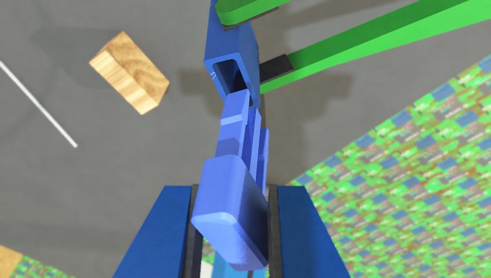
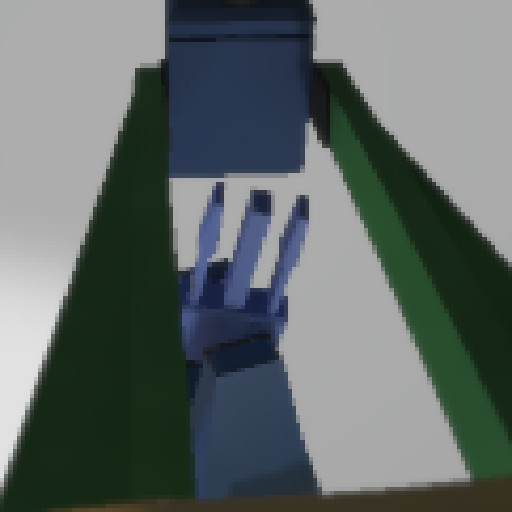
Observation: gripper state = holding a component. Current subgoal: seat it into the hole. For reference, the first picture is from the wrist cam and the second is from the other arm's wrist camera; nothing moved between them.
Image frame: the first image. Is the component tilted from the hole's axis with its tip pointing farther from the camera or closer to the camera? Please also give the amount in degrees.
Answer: 8° farther
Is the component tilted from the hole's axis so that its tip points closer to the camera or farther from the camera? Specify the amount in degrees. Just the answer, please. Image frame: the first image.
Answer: 8° farther
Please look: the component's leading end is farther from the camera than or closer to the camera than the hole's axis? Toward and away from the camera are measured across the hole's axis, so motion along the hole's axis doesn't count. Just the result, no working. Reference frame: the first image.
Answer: farther
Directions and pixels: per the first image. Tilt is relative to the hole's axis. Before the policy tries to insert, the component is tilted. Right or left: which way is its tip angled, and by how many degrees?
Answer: Right, 5 degrees
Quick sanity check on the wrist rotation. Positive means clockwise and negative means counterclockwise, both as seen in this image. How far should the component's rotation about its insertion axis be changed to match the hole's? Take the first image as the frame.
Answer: 6°
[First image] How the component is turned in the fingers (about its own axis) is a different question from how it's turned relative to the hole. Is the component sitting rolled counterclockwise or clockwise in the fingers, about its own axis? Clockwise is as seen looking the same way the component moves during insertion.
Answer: counterclockwise
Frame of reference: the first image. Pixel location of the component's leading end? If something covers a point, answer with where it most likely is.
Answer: (248, 114)
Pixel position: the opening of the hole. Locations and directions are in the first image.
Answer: (234, 86)
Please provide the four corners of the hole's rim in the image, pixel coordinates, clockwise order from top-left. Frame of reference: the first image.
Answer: (210, 63), (235, 58), (254, 105), (233, 110)
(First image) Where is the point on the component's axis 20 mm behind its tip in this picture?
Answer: (243, 159)
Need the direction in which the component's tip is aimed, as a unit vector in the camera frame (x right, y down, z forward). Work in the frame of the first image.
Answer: [0.09, -0.70, 0.71]
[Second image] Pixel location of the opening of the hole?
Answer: (233, 157)
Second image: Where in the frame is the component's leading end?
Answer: (262, 200)
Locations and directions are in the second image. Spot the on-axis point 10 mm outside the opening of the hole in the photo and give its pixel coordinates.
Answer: (231, 196)
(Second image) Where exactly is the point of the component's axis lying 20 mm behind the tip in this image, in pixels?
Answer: (241, 269)
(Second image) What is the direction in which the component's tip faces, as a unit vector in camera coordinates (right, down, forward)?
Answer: [0.13, -0.79, -0.60]
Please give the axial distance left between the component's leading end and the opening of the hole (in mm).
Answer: 8
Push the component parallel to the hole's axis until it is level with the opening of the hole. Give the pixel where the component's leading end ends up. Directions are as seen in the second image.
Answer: (264, 167)
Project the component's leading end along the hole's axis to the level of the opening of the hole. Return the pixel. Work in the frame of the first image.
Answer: (248, 95)
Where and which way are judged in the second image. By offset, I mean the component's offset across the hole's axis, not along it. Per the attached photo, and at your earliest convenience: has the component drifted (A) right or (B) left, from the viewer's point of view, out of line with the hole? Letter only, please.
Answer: A
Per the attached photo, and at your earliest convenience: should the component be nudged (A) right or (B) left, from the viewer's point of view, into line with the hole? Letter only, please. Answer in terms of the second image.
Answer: B
